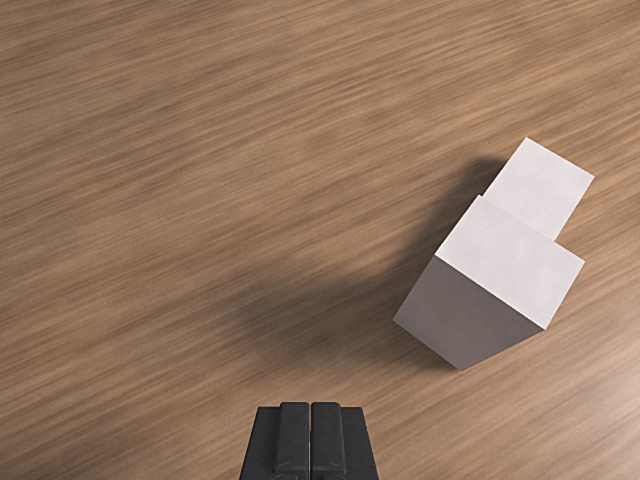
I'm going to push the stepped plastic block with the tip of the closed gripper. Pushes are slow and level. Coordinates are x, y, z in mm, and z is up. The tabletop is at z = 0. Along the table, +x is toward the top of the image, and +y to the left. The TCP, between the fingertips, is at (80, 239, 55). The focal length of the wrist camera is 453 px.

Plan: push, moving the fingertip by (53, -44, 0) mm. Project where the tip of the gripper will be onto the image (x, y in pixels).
(464, 240)

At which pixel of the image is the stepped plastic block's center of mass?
(489, 260)

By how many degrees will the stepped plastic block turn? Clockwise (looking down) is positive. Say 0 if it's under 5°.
8
